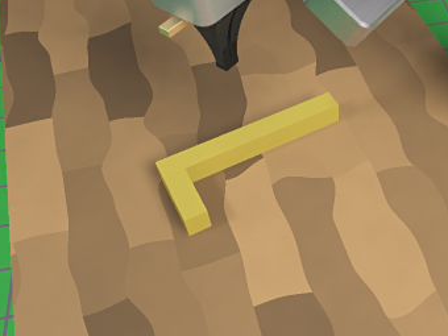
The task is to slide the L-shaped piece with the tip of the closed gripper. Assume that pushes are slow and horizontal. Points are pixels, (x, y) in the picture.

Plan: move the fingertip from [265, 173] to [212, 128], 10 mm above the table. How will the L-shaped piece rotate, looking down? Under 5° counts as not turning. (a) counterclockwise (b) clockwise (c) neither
a
